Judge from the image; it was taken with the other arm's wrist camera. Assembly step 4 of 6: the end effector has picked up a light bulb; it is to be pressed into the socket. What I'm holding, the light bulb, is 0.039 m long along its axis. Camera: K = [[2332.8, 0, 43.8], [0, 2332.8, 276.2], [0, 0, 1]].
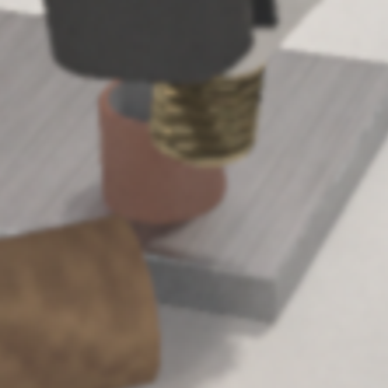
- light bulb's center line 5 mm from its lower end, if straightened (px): (201, 98)
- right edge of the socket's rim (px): (214, 95)
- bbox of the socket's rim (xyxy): [107, 72, 214, 122]
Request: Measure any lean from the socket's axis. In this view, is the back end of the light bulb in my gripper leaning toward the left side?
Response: No
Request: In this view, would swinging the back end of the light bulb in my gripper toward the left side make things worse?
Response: No
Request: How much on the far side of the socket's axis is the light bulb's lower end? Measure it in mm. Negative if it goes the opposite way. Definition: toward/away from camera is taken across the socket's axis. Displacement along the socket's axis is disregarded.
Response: -21.0
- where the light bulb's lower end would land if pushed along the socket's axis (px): (203, 184)
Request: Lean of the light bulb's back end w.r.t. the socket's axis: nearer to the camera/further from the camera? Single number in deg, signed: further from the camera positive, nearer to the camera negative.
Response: -4
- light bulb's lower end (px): (202, 138)
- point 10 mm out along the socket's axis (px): (158, 21)
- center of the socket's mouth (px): (161, 97)
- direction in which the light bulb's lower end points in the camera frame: [-0.06, 0.80, 0.60]
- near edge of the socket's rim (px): (161, 122)
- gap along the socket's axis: 5.8 mm
